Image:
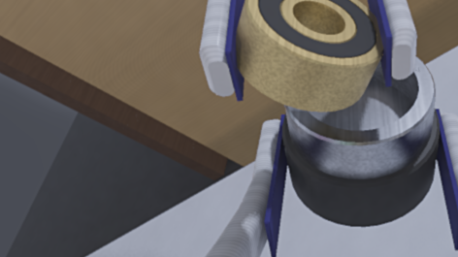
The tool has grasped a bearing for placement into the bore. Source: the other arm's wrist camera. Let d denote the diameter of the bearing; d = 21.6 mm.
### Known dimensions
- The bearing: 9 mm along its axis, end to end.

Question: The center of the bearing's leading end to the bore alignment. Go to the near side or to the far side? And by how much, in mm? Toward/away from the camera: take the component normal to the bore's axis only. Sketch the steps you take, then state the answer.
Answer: Leading end at (301, 62), bore at (359, 85)
Gap along the axis ≈ 14.6 mm
Pushed straight in, it lands at (310, 125)
Its miss has a component of 34.8 px to the near side
Scale that way ≈ 3.93 px/mm
Offset = 34.8 / 3.93 = 8.9 mm
Answer: Far side, 8.9 mm
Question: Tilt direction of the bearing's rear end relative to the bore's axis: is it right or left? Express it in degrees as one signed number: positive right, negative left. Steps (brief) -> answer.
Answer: Leading end at (301, 62)
10 mm back along its center line: (321, 10)
If it were straight, that would be at (294, 9)
The difference has a component of 26.8 px right
At about 6.95 px/mm, that's 26.8 / 6.95 = 3.9 mm
Its rear end leans asin(3.9 / 10) = 23° that way, so its leading end points left
Answer: 23
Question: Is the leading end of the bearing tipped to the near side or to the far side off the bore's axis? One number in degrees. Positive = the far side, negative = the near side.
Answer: -2
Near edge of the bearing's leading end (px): (303, 110)
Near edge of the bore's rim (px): (365, 130)
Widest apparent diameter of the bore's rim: 119 px
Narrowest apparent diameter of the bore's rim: 82 px
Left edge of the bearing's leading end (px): (232, 46)
